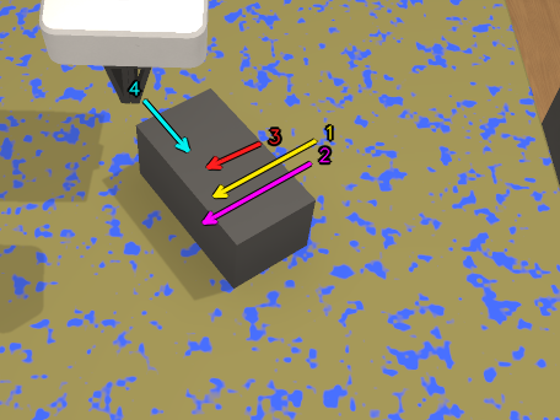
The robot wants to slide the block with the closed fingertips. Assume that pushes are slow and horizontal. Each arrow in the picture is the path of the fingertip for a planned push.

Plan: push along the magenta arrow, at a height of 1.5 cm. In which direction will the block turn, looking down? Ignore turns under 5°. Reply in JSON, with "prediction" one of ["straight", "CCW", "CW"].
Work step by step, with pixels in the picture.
The push goes from [309, 163] to [204, 222].
In the picture, it goes mostly left.
The center of mass is at [221, 185]. Projected to the push's height, it's at [221, 192].
The push's line passes below the center of mass.
Pushing left, below the center of mass, turns it clockwise.
Answer: {"prediction": "CW"}
